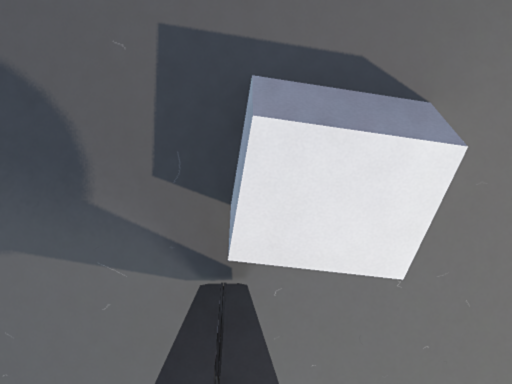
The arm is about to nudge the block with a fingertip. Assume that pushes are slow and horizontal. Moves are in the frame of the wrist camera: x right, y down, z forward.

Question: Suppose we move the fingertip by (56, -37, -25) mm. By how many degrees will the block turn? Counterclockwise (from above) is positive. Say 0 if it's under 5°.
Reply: 27
